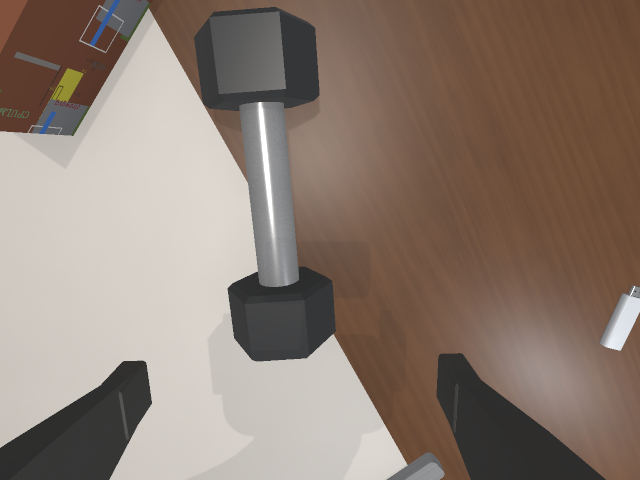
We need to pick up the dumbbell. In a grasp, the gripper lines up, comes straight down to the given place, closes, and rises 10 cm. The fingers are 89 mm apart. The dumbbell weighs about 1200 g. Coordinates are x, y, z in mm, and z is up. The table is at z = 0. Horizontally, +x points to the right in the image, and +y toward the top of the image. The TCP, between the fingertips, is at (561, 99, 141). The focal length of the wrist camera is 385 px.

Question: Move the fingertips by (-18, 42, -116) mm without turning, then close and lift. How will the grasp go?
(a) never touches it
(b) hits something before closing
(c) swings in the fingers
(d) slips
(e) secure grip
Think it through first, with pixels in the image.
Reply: Open fingertips: (197, 199) and (350, 196)
Their height above the table: 25 mm
Way in: clear.
The fingers overlap it by 15 mm from their tips.
Width at the pads: 24 mm
Once gripped, the pads press on it head-on.
Weight: about 1200 g
Center of mass: (270, 196), 1 mm horizontally from the middle of where it's gripped
The pads can hold that.
Answer: e

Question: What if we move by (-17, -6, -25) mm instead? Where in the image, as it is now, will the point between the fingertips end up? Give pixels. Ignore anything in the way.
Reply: (253, 355)

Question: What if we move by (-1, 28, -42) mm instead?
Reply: (296, 256)
